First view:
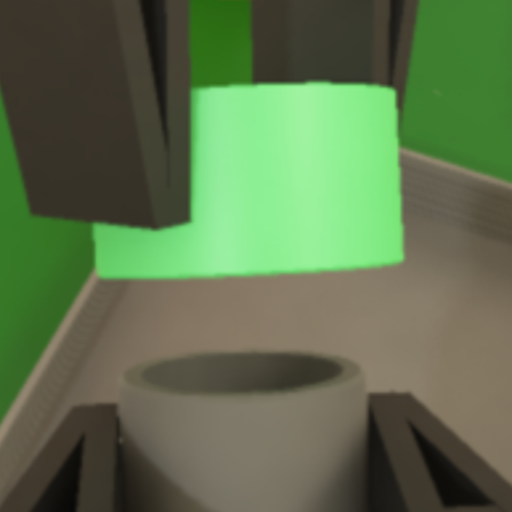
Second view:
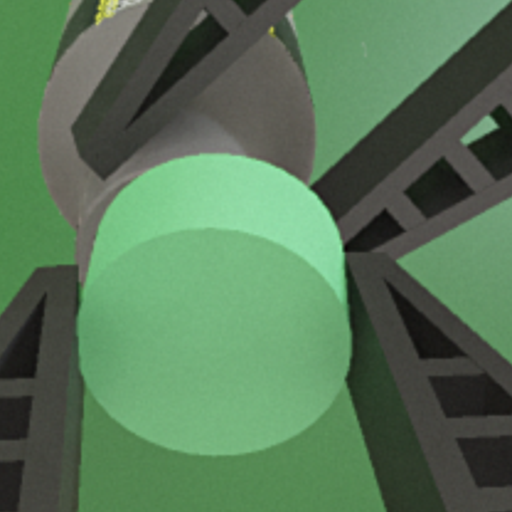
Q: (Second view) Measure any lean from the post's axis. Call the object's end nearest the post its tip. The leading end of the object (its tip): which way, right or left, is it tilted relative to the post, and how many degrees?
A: Right, 3°
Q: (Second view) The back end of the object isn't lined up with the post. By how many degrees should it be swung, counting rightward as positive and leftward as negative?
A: +3°
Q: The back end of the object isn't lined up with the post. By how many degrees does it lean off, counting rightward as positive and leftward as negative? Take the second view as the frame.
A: -3°
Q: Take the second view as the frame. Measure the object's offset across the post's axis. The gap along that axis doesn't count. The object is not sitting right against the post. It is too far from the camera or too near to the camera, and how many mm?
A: Too near to the camera, by 6.0 mm.
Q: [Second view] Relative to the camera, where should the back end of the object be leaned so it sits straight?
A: Toward the camera
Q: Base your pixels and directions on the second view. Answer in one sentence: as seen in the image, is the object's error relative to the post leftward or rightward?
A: Its error is rightward.
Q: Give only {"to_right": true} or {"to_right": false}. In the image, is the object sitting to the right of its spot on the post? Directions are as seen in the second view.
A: {"to_right": true}
